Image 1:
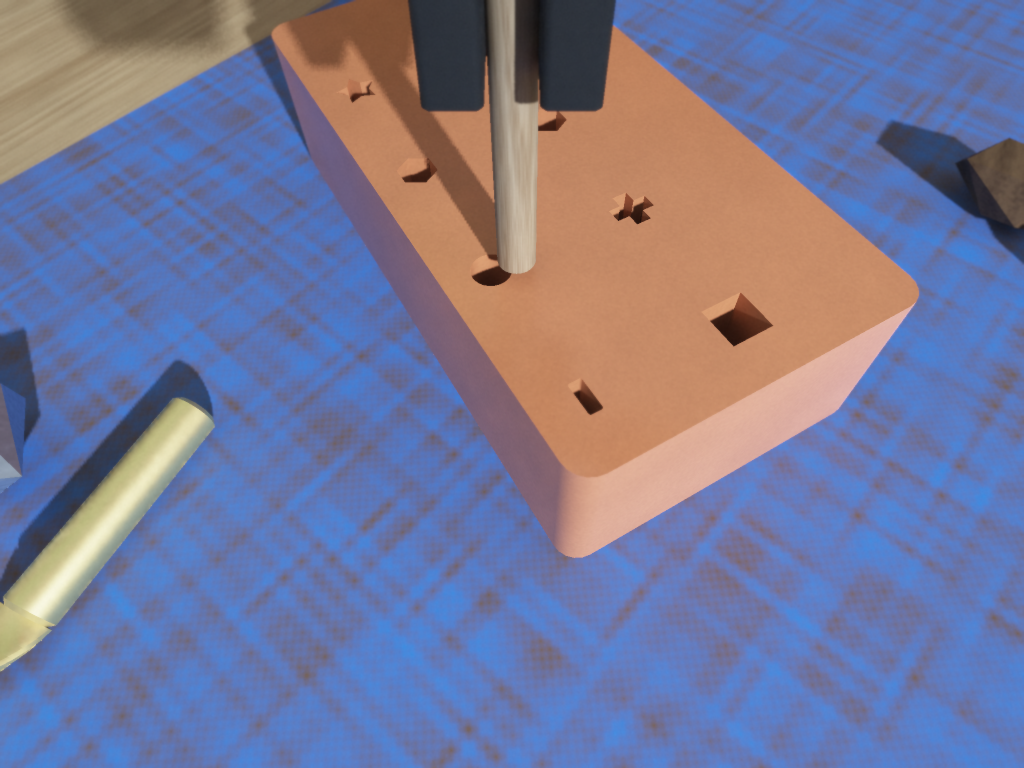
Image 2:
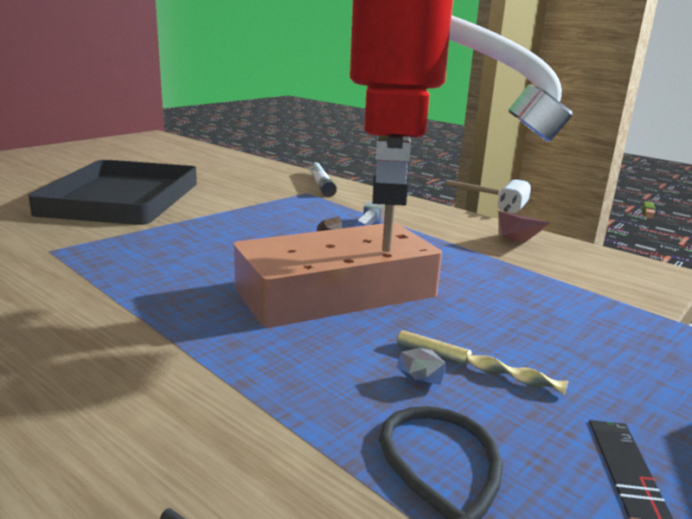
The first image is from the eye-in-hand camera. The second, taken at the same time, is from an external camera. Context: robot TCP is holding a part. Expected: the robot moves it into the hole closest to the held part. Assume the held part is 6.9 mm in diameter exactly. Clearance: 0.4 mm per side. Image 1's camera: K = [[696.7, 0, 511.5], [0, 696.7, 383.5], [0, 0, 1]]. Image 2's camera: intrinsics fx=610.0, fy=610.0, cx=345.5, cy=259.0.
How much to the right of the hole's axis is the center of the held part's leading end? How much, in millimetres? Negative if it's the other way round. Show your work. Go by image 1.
Lower end at [516, 259], hole at [491, 269]
Gap along the axis ≈ 2.1 mm
Pushed straight in, it lands at [516, 267]
Its miss has a component of 25.7 px to the right
Scale that way ≈ 5.55 px/mm
Offset = 25.7 / 5.55 = 4.6 mm
So: 4.6
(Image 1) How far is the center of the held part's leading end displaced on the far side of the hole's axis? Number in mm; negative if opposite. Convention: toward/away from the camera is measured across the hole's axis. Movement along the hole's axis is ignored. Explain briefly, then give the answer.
Image 1: lower end at [516, 259], hole at [491, 269]
Image 2: lower end at [386, 250], hole at [386, 255]
Let g be the gap along the axis, d the offset away from image 1's camera, and s the offset to the right in image 1
s ≈ 4.6 mm
In image 1 it looks 1.6 mm out along the axis: 0.67 g + 0.74 d - 0.02 s = 1.6
In image 2 it looks 3.7 mm out along the axis: 0.93 g - 0.03 d + 0.37 s = 3.7
Solving: g = 2.2 mm, d = 0.3 mm
So: 0.3
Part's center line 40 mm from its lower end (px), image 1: [512, 45]
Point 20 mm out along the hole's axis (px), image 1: [485, 182]
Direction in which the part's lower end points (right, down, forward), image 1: [0.02, 0.54, 0.84]
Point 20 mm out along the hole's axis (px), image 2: [388, 229]
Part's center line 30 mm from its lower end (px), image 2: [389, 211]
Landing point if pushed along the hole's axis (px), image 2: [386, 253]
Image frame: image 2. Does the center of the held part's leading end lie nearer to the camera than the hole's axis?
No
